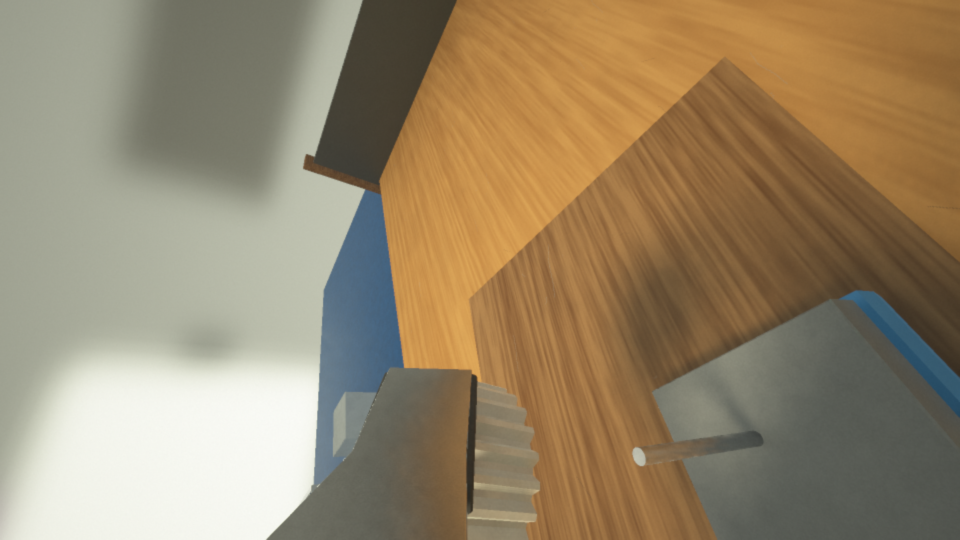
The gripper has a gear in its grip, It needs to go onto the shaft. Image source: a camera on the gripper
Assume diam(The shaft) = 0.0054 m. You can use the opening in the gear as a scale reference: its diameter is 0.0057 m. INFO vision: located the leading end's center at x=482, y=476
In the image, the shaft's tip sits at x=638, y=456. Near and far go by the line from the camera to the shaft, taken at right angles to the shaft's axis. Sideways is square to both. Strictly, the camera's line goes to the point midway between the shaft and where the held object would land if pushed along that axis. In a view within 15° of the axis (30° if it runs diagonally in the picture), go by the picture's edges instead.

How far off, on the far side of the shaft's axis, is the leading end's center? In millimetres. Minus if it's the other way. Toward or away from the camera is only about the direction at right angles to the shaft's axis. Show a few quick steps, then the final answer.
Leading end at x=482, y=476, shaft at x=638, y=456
Gap along the axis ≈ 49.5 mm
Pushed straight on, it lands at x=613, y=456
Its miss has a component of 24.4 px to the far side
Scale that way ≈ 1.97 px/mm
Offset = 24.4 / 1.97 = 12.4 mm
=> 12.4
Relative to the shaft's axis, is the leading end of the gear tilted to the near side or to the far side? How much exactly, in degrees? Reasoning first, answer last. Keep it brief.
Leading end at x=482, y=476
10 mm back along its center line: x=453, y=472
If it were straight, that would be at x=450, y=481
The difference has a component of 2.2 px to the near side
At about 0.95 px/mm, that's 2.2 / 0.95 = 2.3 mm
Its rear end leans asin(2.3 / 10) = 13° that way, so its leading end points to the far side
=> 13 degrees to the far side
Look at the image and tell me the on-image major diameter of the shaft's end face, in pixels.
20
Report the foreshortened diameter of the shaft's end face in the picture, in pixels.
11
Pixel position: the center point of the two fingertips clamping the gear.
x=434, y=463
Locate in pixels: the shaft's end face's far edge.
x=633, y=457
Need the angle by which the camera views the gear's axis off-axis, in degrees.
57
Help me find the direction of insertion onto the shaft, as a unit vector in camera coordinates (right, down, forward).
[0.93, 0.06, 0.35]
